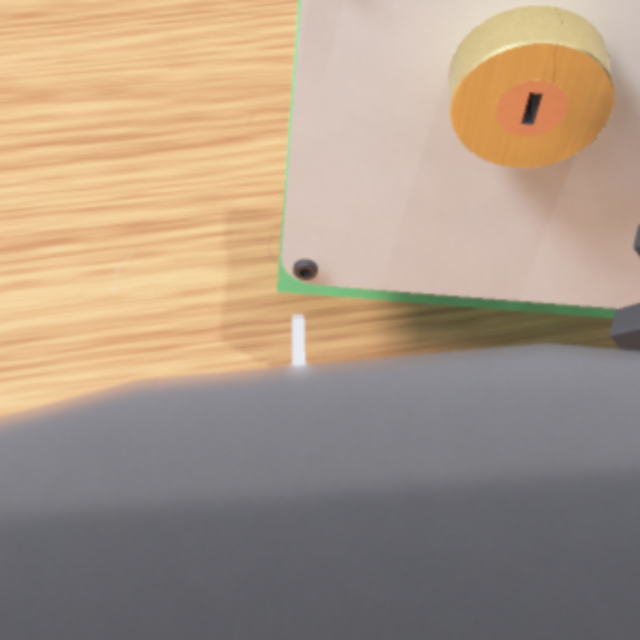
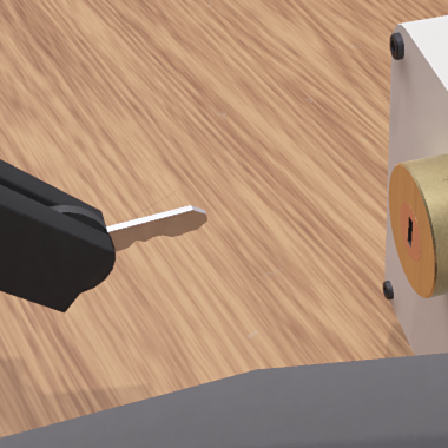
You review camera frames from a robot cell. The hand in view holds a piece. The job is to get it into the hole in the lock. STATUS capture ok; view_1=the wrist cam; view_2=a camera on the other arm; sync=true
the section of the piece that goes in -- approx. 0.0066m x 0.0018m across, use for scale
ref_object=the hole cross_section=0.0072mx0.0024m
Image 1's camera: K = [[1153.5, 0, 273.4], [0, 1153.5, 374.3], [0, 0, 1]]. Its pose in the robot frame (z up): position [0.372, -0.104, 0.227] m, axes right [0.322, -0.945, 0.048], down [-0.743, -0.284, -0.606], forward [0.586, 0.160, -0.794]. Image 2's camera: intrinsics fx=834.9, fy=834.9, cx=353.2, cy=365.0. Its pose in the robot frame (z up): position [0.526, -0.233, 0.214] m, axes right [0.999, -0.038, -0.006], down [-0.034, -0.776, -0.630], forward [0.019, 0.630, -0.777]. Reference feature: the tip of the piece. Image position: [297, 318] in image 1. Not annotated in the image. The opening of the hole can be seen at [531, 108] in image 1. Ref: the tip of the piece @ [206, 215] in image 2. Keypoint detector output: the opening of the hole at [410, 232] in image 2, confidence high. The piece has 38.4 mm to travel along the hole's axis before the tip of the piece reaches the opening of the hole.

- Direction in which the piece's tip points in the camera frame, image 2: [0.93, -0.29, 0.21]
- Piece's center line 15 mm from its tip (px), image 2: [146, 230]
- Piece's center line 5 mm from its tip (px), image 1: [298, 341]
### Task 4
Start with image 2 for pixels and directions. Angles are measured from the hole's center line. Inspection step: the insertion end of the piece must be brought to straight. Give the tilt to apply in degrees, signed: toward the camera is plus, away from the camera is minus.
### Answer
2.2°
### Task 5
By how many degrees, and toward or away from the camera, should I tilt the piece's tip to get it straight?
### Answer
2.2 degrees, toward the camera.
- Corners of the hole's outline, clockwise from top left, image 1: [529, 92], [543, 93], [533, 125], [520, 124]
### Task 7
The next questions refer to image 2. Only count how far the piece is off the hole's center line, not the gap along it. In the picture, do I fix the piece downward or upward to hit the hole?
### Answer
Fix it downward in the picture.
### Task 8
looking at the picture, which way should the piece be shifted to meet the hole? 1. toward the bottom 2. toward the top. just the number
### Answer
1
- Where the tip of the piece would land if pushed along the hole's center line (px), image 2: [355, 184]
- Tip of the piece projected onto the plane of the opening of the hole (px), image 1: [307, 163]
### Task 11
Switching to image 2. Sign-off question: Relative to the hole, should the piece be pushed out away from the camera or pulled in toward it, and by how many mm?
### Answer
In toward the camera, 40 mm
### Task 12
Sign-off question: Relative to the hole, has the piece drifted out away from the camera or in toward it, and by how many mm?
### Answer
Out away from the camera, 40 mm
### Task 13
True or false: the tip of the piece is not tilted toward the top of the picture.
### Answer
False
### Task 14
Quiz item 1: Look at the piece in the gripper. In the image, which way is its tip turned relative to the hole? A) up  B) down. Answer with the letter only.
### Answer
A
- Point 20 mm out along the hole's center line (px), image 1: [540, 186]
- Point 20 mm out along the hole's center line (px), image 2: [318, 252]
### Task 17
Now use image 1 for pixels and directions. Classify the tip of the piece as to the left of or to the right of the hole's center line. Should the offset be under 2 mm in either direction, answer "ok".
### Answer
Left
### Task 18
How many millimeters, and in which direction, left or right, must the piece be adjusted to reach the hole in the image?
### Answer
41 mm, right
